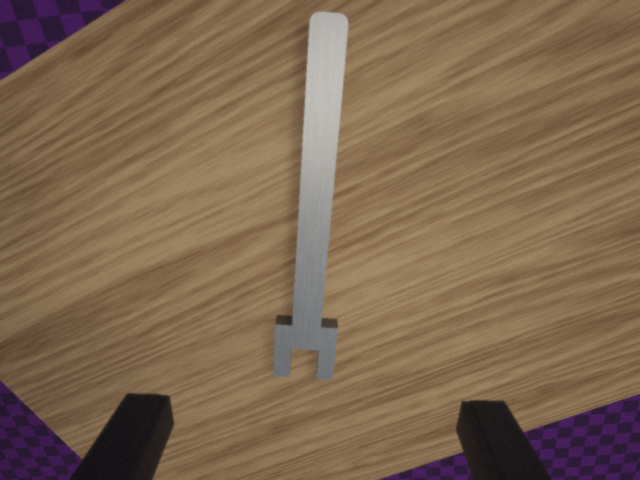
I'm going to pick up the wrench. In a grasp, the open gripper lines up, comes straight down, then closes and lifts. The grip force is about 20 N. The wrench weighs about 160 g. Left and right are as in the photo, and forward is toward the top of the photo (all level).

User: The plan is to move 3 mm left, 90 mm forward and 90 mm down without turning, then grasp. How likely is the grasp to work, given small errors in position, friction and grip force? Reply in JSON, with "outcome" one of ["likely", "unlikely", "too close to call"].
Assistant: {"outcome": "too close to call"}

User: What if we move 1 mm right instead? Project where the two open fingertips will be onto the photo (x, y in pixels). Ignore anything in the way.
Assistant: (176, 409) and (461, 414)

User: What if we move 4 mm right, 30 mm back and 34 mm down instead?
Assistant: (228, 397) and (429, 401)

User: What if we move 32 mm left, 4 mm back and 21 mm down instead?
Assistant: (88, 361) and (325, 365)

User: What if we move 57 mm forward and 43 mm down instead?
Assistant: (193, 136) and (440, 141)

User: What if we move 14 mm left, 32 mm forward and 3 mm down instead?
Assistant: (93, 286) and (409, 293)
